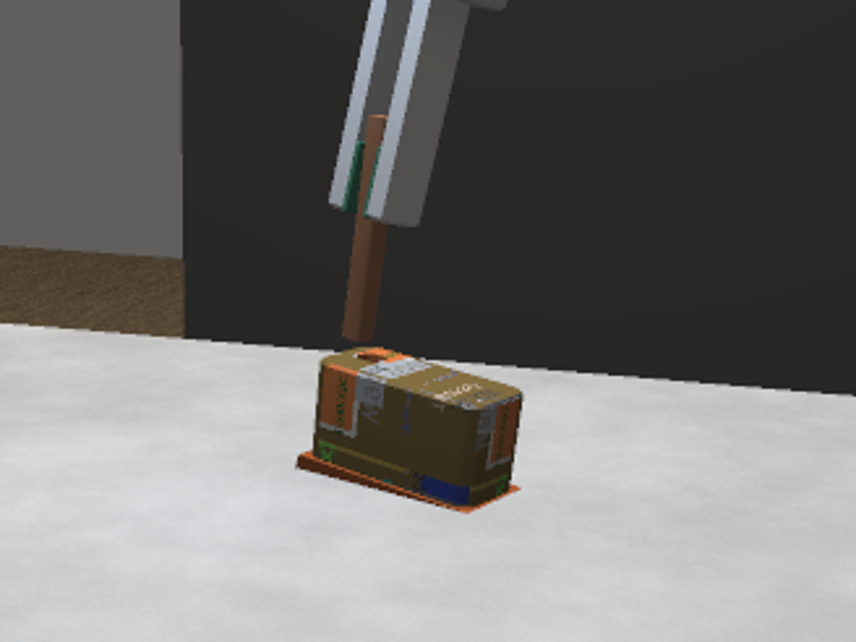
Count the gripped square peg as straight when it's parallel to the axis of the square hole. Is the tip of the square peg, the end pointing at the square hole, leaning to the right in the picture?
No
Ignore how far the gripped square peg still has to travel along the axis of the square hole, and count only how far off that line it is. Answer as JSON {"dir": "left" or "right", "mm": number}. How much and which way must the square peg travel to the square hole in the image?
{"dir": "right", "mm": 5}
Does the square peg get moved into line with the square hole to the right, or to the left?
right
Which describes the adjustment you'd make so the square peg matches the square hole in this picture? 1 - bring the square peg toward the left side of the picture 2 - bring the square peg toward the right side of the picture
2
